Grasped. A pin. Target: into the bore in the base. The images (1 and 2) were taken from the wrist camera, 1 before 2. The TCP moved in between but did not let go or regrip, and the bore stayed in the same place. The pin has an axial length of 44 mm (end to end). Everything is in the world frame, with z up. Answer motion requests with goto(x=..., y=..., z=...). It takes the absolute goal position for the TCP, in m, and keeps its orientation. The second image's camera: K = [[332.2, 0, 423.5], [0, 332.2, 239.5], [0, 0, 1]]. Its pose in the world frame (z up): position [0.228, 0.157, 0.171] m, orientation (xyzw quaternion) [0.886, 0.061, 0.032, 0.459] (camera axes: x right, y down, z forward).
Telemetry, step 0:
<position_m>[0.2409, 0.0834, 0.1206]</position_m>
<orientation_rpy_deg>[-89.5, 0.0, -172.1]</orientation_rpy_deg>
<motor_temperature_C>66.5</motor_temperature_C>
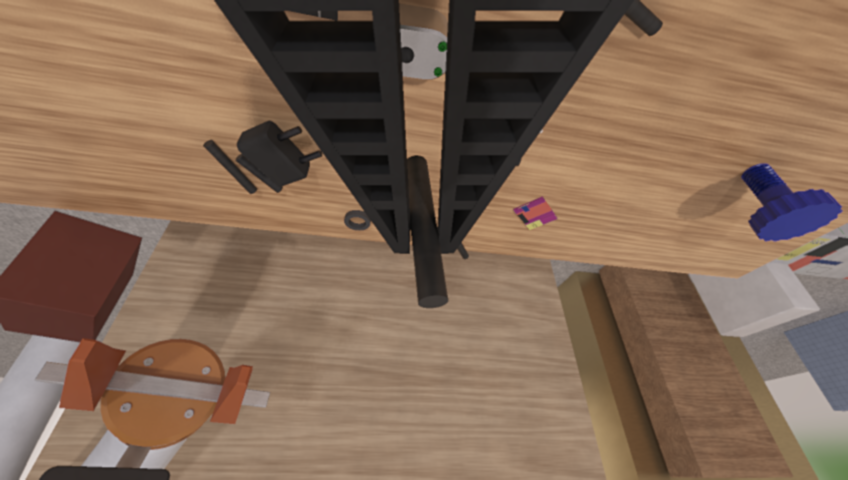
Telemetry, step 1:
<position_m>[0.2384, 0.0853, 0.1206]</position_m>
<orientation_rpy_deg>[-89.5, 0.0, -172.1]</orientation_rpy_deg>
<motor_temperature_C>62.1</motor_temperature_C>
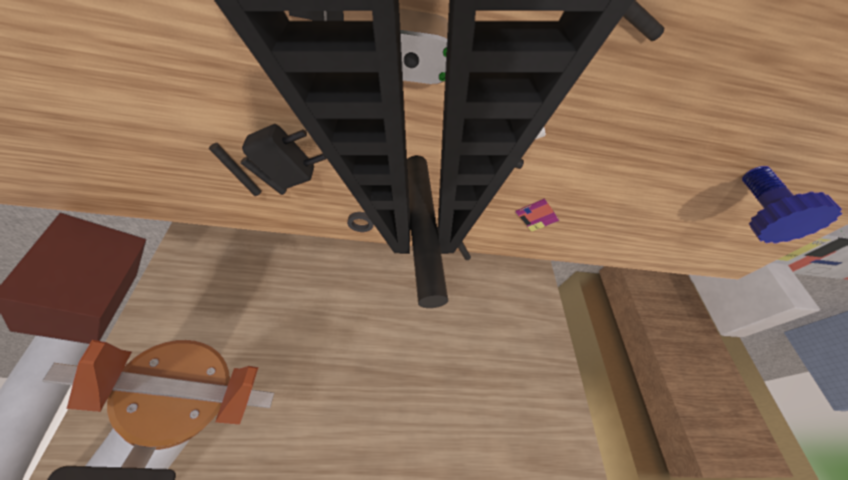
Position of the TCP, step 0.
[0.2409, 0.0834, 0.1206]

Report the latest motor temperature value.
62.1 C

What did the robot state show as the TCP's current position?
[0.2384, 0.0853, 0.1206]

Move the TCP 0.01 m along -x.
goto(x=0.2284, y=0.0853, z=0.1206)
